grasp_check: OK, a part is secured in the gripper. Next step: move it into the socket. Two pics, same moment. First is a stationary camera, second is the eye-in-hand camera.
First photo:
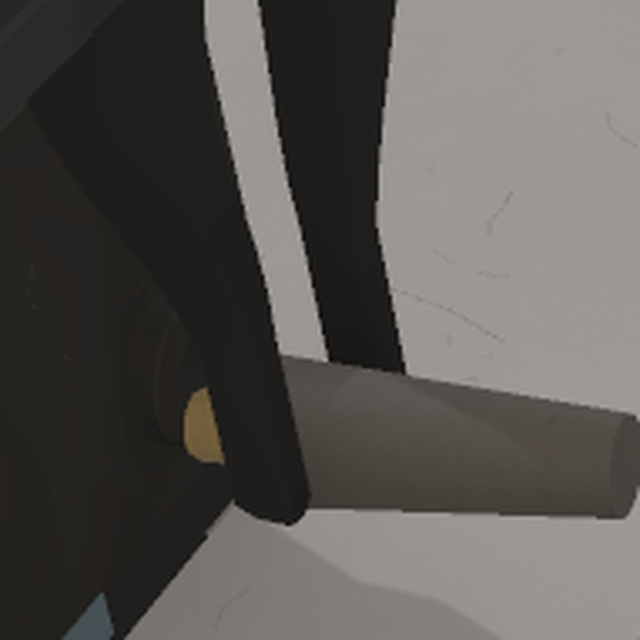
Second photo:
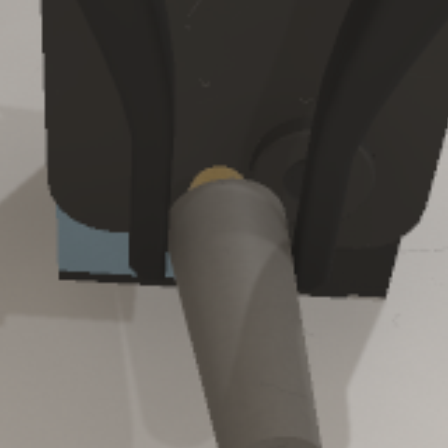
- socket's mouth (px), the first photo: (202, 367)
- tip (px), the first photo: (197, 422)
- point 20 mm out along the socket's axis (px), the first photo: (401, 409)
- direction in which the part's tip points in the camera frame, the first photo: [-0.97, -0.10, 0.22]
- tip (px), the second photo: (217, 186)
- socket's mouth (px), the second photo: (313, 181)
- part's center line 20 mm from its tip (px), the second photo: (243, 317)
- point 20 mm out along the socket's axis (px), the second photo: (320, 302)
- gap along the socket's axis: 0.73 cm
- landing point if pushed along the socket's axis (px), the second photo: (218, 144)
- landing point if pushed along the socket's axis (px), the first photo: (123, 406)
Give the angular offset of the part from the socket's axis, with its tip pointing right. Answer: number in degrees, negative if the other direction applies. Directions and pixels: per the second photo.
-9
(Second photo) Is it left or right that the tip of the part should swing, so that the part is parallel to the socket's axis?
right
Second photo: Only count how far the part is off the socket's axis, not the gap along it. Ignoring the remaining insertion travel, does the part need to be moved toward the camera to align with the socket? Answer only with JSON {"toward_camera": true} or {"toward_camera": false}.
{"toward_camera": false}
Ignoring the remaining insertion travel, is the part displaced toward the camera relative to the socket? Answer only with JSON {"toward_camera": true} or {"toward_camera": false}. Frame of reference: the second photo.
{"toward_camera": true}
